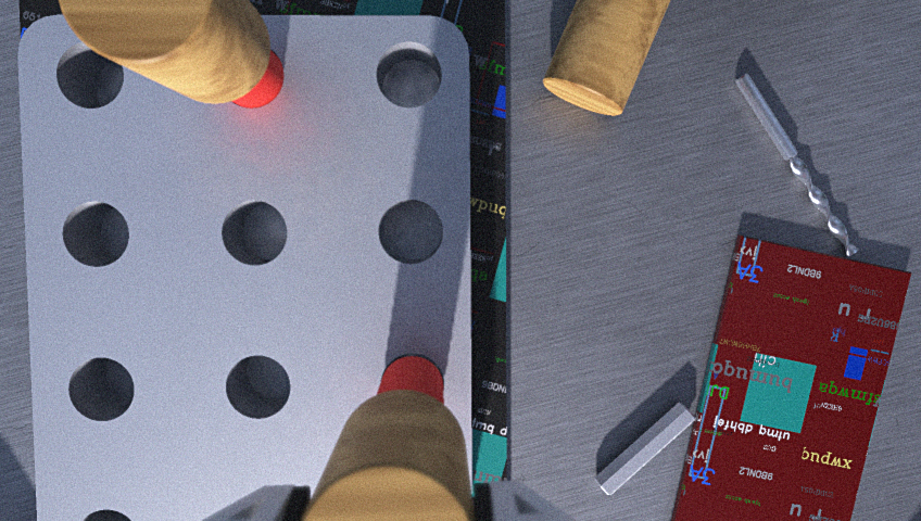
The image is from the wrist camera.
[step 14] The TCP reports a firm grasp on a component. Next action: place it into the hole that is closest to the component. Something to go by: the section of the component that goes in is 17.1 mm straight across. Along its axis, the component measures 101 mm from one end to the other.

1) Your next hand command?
It's lined up and straight, so slide it straight in.
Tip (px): (412, 387)
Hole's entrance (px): (412, 384)
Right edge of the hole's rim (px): (444, 384)
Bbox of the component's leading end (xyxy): [381, 356, 443, 417]
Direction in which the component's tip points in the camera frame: [-0.03, -0.06, 1.00]
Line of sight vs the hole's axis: 13 degrees
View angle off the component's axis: 13 degrees

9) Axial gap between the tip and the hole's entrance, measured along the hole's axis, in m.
Can't tell exactly from nearly end-on: about 0.000 to 0.017 m. A side view would help.
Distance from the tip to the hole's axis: 0.000 m
